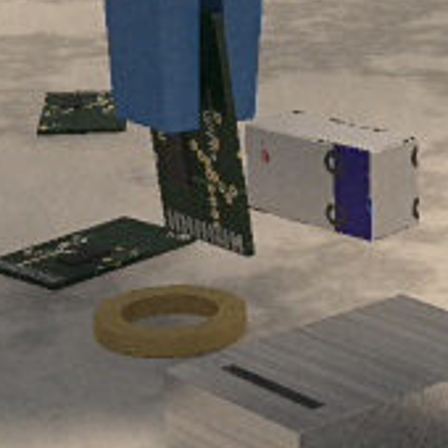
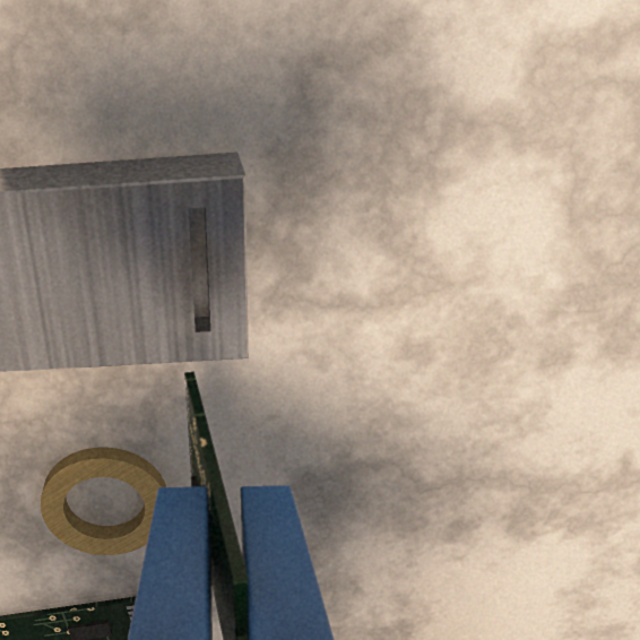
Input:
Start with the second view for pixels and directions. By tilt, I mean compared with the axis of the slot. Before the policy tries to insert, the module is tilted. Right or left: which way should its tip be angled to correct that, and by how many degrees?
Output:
Right, 6 degrees

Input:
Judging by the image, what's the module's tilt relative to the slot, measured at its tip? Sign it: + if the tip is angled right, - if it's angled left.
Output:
-6°

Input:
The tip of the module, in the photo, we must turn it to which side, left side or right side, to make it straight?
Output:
right

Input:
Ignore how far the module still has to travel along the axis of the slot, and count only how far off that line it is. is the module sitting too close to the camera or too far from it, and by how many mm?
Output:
too far from the camera, 19.7 mm

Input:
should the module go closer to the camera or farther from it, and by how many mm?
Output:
closer to the camera, 19.7 mm

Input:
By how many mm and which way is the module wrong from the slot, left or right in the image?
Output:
3.5 mm left

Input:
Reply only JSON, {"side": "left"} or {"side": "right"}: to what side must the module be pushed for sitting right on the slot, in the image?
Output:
{"side": "right"}

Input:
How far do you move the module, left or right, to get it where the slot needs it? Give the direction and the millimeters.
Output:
3.5 mm right
